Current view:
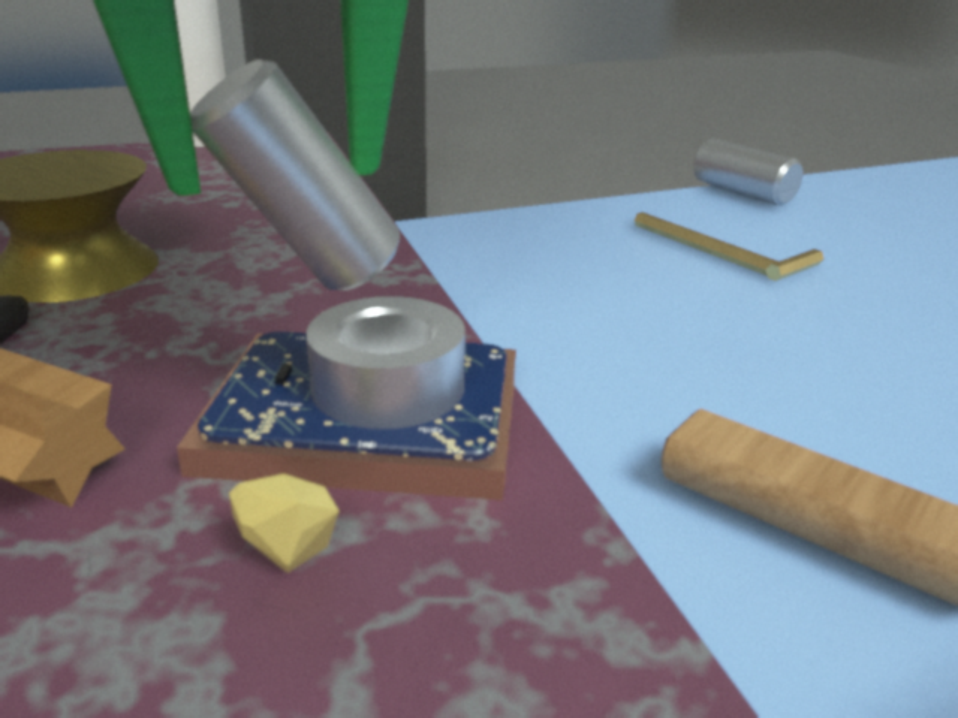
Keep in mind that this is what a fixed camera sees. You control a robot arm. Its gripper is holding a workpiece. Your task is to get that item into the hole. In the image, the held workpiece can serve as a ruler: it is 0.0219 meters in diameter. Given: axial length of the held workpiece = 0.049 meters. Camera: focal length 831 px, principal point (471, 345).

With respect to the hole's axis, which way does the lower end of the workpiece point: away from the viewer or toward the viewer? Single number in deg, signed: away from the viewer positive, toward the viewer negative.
7

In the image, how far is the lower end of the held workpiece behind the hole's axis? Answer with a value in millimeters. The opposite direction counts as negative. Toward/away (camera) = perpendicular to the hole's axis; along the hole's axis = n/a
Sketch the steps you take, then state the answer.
Lower end at (365, 262), hole at (386, 329)
Gap along the axis ≈ 19.4 mm
Pushed straight in, it lands at (368, 336)
Its miss has a component of 6.1 px toward the viewer
Scale that way ≈ 1.84 px/mm
Offset = 6.1 / 1.84 = 3.3 mm
Answer: -3.3

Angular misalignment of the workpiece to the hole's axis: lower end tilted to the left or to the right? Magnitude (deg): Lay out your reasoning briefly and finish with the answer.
Lower end at (365, 262)
30 mm back along its center line: (284, 161)
If it were straight, that would be at (359, 133)
The difference has a component of 75.6 px to the left
At about 4.71 px/mm, that's 75.6 / 4.71 = 16.1 mm
Its upper end leans asin(16.1 / 30) = 32° that way, so its lower end points to the right
Answer: 32 degrees right

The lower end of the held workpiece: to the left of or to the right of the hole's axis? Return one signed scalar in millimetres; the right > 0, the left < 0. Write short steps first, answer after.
Lower end at (365, 262), hole at (386, 329)
Gap along the axis ≈ 19.4 mm
Pushed straight in, it lands at (368, 336)
Its miss has a component of 18.1 px to the left
Scale that way ≈ 4.08 px/mm
Offset = 18.1 / 4.08 = 4.4 mm
Answer: -4.4
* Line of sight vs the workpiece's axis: 66 degrees
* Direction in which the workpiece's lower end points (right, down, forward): [0.50, 0.67, 0.55]
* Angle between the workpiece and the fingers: 33 degrees
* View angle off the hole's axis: 63 degrees
